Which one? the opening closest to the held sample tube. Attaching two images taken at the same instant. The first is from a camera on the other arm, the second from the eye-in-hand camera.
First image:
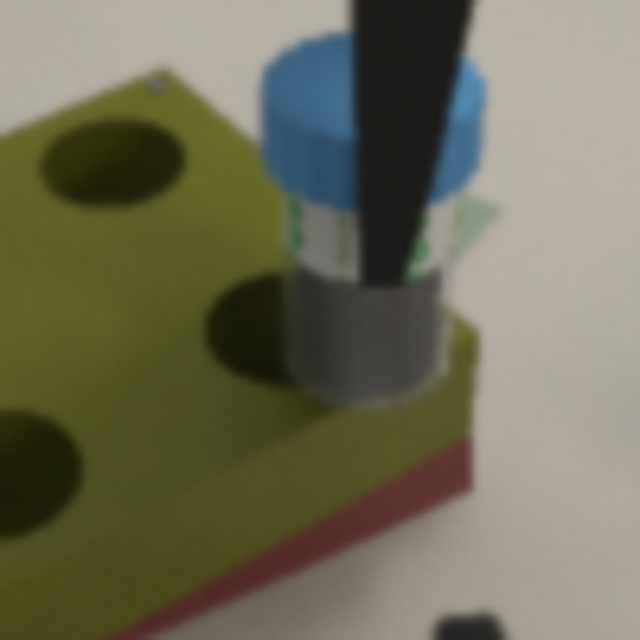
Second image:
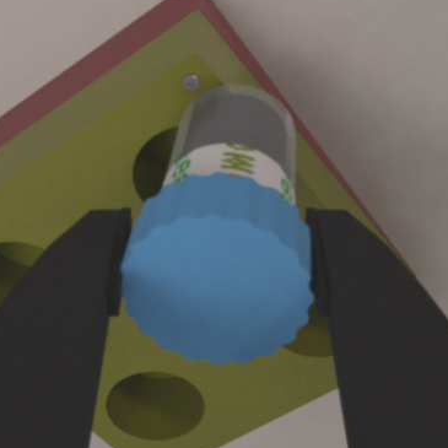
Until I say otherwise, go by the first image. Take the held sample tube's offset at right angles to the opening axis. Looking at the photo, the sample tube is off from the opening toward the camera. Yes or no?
Yes

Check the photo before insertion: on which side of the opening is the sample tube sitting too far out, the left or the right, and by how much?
The right, 13.9 mm

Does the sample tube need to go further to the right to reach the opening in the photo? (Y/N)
N

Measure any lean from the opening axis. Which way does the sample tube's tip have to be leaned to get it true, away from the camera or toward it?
Away

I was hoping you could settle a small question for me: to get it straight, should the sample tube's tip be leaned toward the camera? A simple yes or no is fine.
No

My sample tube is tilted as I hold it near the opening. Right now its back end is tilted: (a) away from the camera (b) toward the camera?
a
